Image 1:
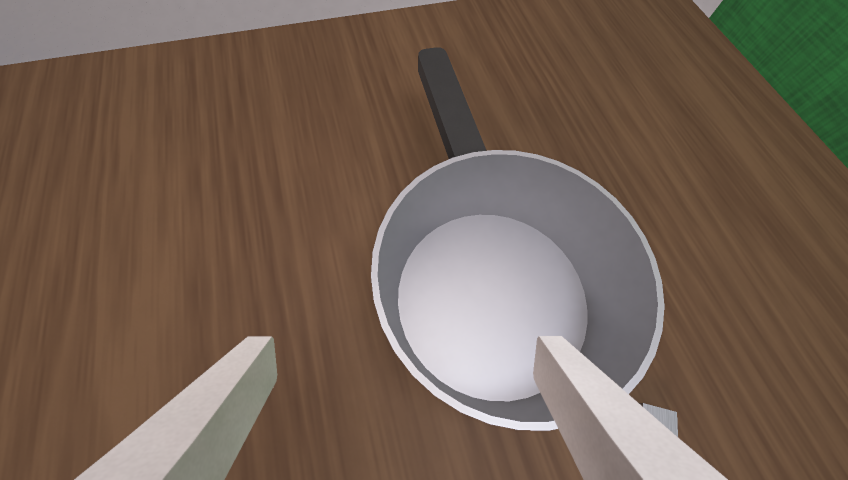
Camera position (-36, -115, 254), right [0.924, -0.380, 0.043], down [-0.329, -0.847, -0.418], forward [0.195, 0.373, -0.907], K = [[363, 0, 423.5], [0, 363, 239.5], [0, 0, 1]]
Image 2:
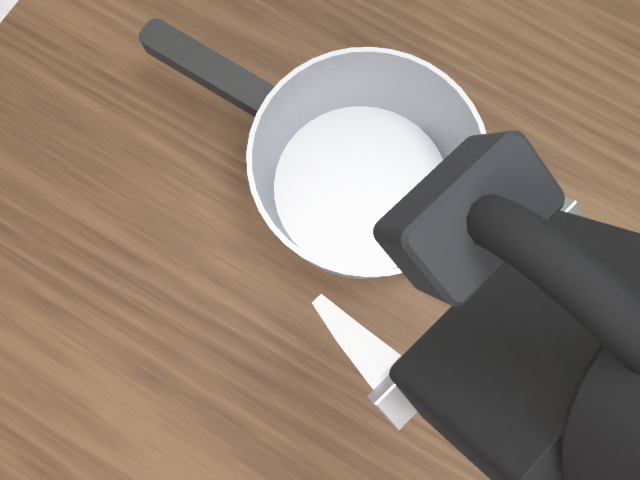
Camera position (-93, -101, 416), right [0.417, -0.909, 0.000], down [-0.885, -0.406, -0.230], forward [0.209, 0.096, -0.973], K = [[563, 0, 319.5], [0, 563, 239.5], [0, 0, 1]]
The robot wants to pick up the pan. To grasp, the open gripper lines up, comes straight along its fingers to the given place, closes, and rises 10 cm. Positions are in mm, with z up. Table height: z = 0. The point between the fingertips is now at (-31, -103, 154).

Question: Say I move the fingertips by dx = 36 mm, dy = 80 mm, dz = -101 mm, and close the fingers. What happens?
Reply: It swings in the fingers, since they grip too far from its center of mass.
